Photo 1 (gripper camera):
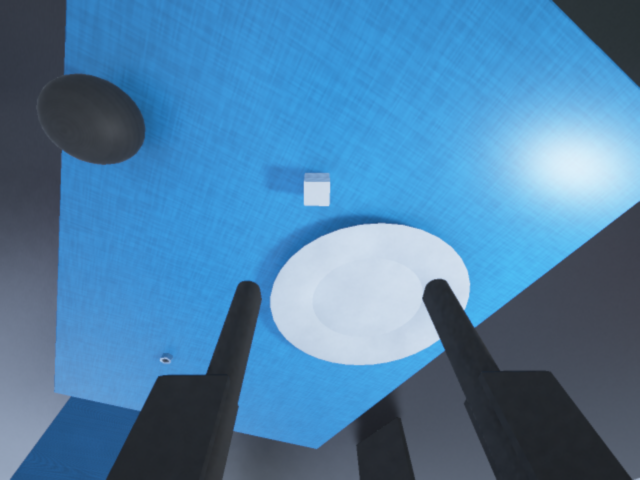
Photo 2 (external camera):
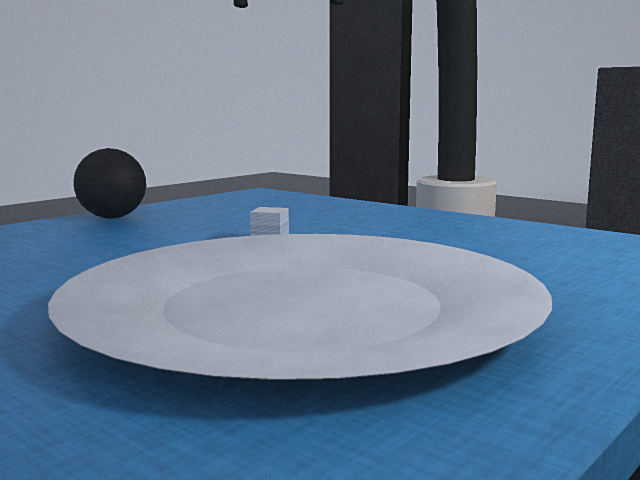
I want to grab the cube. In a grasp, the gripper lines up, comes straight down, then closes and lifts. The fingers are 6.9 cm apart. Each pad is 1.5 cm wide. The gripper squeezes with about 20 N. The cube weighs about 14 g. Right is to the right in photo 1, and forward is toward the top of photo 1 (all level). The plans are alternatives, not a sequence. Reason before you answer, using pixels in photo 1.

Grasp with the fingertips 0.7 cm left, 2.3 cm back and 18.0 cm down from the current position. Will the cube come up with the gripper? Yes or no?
Open fingertips: [286, 184] and [353, 184]
Their height above the table: 0.6 cm
Way in: clear.
The fingers overlap it by 1.9 cm from their tips.
Width at the pads: 2.5 cm
Once gripped, the pads press on it head-on.
Weight: about 14 g
Center of mass: [316, 189], 0.2 cm horizontally from the middle of where it's gripped
The pads can hold that.
Answer: Yes

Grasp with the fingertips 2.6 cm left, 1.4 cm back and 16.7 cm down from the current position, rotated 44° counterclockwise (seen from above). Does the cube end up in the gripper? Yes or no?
Open fingertips: [277, 202] and [326, 154]
Their height above the table: 1.8 cm
Way in: clear.
The fingers overlap it by 0.7 cm from their tips.
They only catch its edge, so the first finger pushes it aside.
Answer: No

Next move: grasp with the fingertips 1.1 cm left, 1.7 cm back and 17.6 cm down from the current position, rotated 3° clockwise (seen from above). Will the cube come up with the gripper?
Open fingertips: [282, 177] and [351, 180]
Their height above the table: 0.9 cm
Way in: clear.
The fingers overlap it by 1.5 cm from their tips.
Width at the pads: 2.4 cm
Once gripped, the pads press on it head-on.
Weight: about 14 g
Center of mass: [316, 189], 0.9 cm horizontally from the middle of where it's gripped
The pads can hold that.
Answer: Yes.

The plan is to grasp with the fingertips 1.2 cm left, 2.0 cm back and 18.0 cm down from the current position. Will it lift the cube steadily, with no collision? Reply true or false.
Open fingertips: [282, 181] and [349, 180]
Their height above the table: 0.5 cm
Way in: clear.
The fingers overlap it by 2.0 cm from their tips.
Width at the pads: 2.4 cm
Once gripped, the pads press on it head-on.
Weight: about 14 g
Center of mass: [316, 189], 0.8 cm horizontally from the middle of where it's gripped
The pads can hold that.
Answer: true

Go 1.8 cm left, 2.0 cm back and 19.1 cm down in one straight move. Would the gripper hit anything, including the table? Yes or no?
Path of the gripper's tip: [342, 290] to [310, 177]
Height above the table: 18.5 cm to -0.5 cm
After 18.8 cm, a finger hits the table at [351, 180].
Answer: Yes

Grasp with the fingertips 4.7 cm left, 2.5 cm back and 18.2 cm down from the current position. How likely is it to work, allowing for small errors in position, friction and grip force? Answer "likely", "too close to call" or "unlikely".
Open fingertips: [248, 185] and [315, 184]
Their height above the table: 0.3 cm
Way in: a finger hits the cube at [318, 198].
Answer: unlikely
